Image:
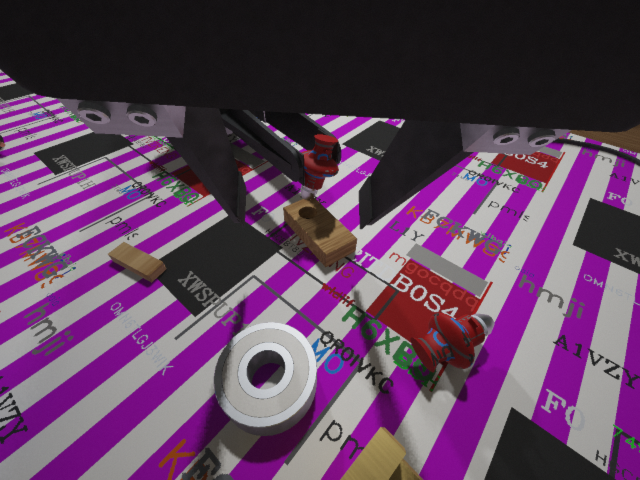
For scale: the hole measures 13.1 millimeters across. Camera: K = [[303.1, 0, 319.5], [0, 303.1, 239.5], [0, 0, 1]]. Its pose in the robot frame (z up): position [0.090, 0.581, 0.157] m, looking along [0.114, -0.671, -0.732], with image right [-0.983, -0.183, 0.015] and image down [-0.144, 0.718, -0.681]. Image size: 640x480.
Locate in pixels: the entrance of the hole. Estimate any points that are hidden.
(307, 212)
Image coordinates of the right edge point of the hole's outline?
(316, 212)
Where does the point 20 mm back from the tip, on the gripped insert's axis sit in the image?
(315, 171)
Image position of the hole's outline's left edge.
(298, 212)
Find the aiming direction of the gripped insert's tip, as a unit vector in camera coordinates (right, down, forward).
[-0.31, 0.76, 0.57]
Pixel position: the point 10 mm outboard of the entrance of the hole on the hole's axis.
(307, 201)
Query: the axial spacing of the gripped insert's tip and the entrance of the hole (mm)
11
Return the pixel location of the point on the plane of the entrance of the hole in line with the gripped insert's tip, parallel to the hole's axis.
(306, 210)
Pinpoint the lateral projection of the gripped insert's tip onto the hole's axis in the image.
(307, 200)
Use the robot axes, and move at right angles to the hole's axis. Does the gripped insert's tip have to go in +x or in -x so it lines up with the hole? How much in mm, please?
1 mm -x
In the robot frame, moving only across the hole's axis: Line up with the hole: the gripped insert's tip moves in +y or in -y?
+y
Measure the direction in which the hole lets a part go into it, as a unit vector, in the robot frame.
[0.00, 0.00, -1.00]
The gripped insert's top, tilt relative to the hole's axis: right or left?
Right
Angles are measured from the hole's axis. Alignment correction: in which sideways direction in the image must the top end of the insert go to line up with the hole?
Left
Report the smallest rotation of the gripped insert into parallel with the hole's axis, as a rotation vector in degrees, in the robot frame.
[-13, 15, 0]
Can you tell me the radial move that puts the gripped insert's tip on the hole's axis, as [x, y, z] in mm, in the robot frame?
[-1.2, 2.4, 0.0]
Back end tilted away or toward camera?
away
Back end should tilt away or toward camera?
toward
